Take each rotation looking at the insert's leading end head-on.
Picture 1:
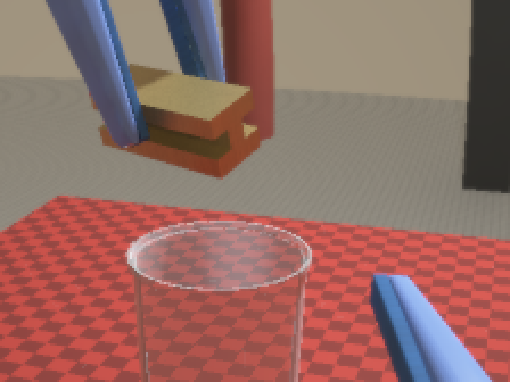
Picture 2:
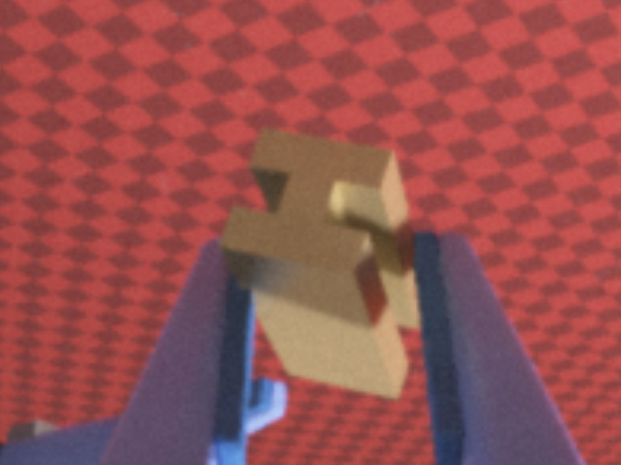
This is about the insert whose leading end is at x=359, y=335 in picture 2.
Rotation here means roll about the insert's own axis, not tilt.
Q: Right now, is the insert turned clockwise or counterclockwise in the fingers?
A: Counterclockwise

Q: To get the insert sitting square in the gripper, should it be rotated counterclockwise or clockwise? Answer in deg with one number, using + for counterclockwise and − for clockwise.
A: -18
